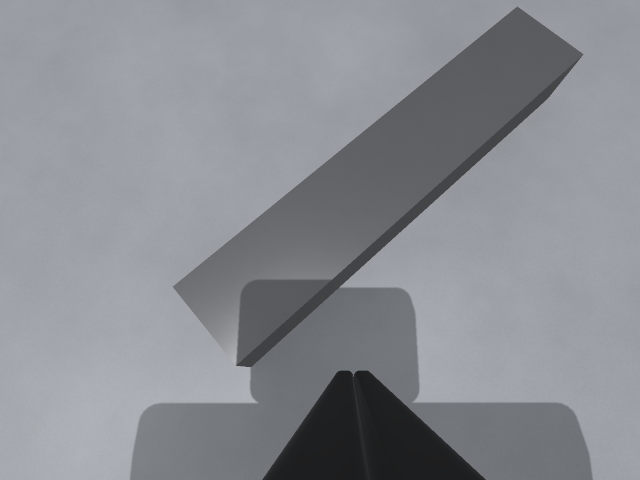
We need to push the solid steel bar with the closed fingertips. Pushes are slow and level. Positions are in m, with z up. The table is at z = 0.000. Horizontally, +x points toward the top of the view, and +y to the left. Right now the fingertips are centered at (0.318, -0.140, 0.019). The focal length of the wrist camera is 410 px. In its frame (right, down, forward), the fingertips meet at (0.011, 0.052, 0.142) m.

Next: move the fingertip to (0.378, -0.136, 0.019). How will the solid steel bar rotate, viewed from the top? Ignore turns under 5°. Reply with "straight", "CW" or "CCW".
CW

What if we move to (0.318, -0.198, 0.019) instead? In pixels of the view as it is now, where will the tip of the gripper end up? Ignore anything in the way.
(520, 391)

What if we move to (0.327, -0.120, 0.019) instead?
(295, 363)

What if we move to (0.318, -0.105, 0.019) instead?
(250, 391)

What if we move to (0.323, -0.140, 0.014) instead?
(350, 375)
